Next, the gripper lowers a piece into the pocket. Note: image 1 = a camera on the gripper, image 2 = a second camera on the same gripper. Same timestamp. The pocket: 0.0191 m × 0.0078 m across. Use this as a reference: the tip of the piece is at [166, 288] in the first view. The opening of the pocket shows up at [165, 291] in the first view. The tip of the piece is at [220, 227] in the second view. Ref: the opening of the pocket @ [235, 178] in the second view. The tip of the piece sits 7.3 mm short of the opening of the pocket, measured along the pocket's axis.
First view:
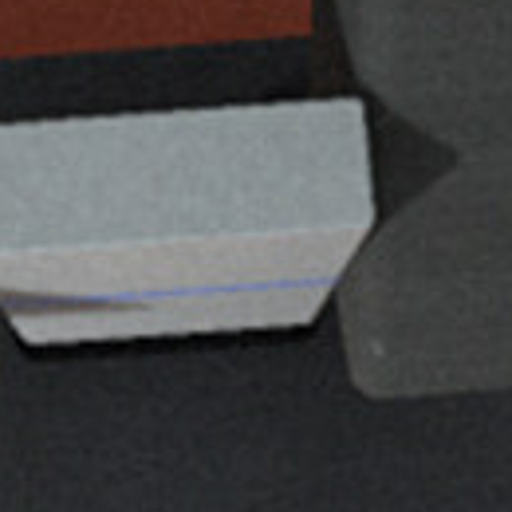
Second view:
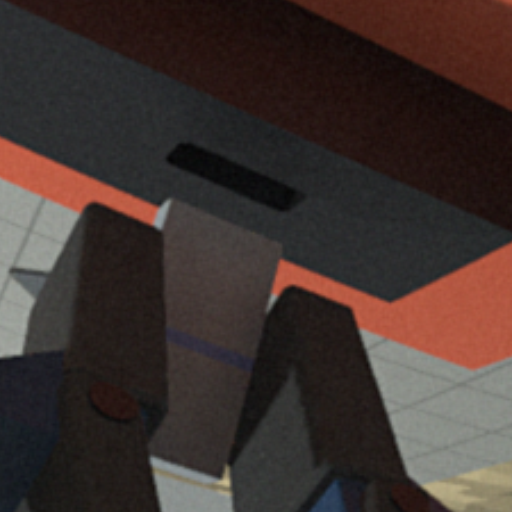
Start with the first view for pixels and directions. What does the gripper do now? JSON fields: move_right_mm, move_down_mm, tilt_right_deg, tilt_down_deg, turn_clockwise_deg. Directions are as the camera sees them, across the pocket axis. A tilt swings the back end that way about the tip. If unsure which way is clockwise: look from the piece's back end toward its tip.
{"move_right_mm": -0.2, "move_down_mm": -0.8, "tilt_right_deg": 0, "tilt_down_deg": 0, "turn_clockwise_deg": 0}

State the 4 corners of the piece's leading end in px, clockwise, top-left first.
[21, 254], [305, 233], [313, 322], [26, 343]

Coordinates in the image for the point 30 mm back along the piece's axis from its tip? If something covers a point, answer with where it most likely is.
[161, 187]

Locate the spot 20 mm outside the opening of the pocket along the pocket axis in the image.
[160, 239]

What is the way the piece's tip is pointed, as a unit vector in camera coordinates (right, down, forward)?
[0.07, 0.21, 0.98]

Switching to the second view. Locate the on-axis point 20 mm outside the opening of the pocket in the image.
[197, 313]

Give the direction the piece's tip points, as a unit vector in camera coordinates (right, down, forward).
[0.27, -0.77, 0.58]

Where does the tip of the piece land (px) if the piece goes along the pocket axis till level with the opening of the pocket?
[234, 180]

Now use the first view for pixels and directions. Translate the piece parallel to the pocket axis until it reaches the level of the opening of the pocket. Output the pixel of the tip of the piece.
[167, 304]
